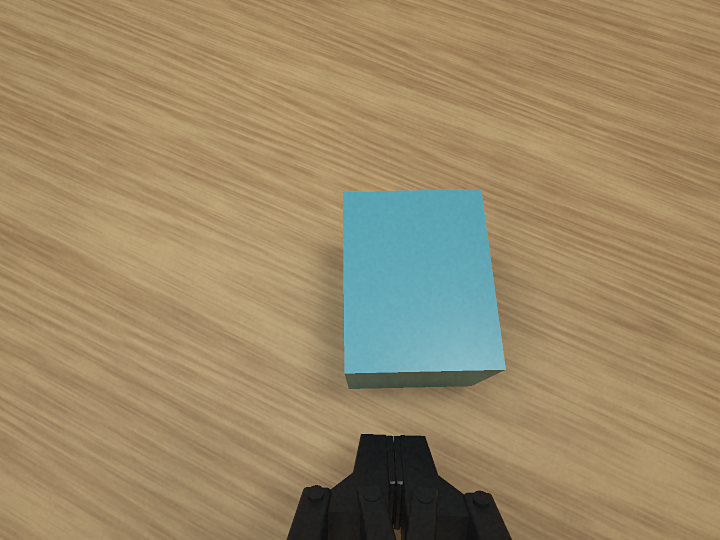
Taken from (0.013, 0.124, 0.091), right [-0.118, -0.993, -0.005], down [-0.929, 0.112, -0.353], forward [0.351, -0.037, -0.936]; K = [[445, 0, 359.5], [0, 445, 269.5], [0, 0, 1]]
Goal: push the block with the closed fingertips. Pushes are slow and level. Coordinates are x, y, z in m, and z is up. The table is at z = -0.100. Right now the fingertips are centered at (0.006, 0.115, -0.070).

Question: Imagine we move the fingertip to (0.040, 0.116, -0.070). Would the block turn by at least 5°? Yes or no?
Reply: Yes

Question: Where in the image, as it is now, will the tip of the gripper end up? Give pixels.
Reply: (374, 355)

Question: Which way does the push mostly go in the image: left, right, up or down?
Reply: up

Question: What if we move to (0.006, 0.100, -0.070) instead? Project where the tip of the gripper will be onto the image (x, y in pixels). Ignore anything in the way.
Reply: (435, 451)

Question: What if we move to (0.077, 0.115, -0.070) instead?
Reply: (365, 260)

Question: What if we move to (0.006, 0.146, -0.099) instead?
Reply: (309, 464)

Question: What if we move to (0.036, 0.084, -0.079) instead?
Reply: (460, 360)

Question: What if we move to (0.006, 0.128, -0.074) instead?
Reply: (354, 461)

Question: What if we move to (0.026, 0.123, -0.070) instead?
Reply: (361, 398)
